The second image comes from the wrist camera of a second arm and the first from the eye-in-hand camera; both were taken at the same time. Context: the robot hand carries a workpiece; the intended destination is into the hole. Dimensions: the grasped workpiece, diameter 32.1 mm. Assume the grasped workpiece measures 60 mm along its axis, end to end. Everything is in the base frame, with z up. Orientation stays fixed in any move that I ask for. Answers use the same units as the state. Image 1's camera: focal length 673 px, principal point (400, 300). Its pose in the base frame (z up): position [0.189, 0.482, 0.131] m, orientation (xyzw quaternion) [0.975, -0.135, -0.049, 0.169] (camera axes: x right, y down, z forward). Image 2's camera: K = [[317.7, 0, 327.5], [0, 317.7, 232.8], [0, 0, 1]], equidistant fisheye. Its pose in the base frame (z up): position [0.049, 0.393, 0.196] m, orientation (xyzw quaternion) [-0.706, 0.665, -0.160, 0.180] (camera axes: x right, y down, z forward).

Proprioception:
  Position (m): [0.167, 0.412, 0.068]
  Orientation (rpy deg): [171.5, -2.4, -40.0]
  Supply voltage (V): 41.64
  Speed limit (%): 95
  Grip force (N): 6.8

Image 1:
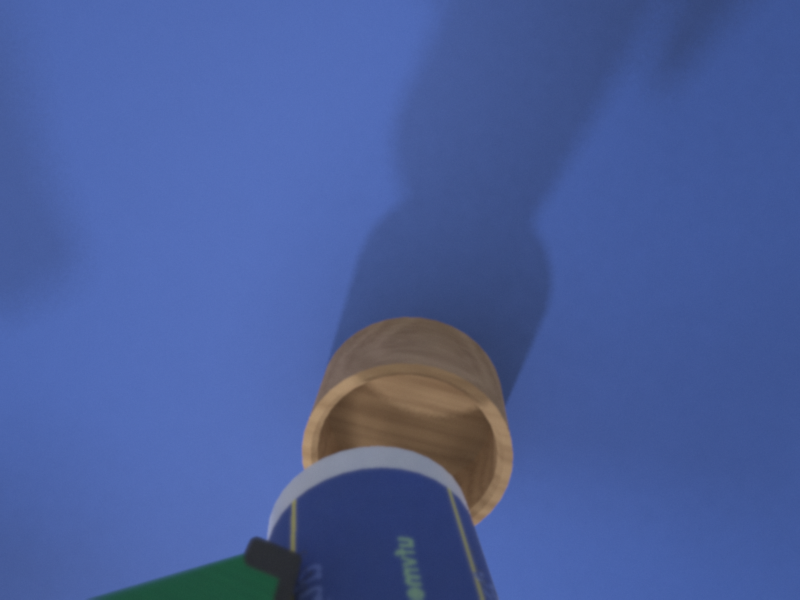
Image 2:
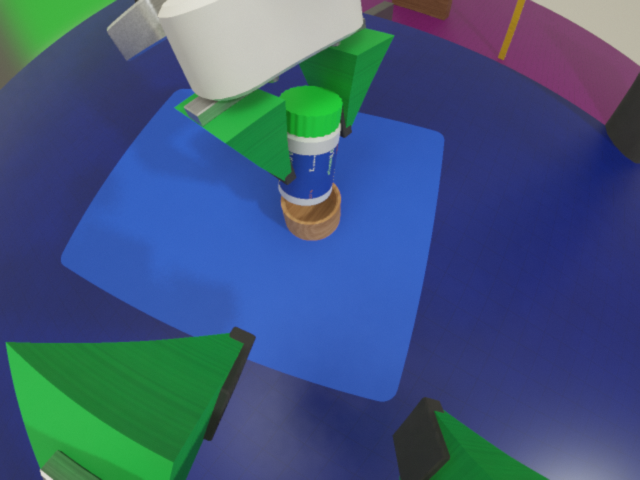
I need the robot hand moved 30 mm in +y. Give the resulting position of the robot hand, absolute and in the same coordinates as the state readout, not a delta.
[0.167, 0.442, 0.068]
